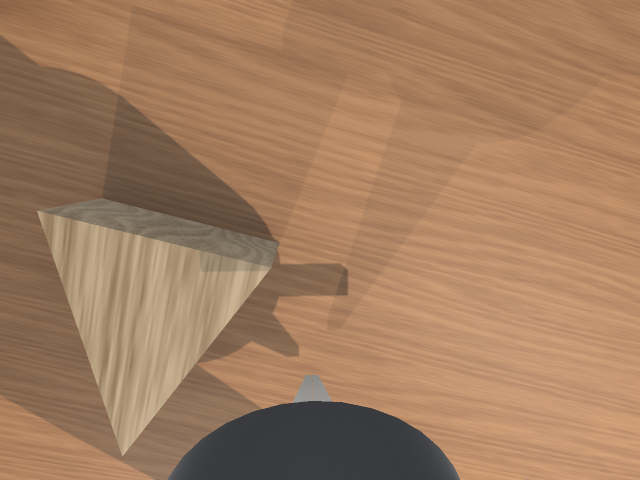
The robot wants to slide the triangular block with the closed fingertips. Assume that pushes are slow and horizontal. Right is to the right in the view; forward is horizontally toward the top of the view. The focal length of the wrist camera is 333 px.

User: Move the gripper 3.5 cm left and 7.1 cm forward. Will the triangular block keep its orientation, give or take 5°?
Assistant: No

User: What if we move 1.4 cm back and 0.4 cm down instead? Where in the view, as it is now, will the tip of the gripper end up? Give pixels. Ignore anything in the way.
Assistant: [312, 400]
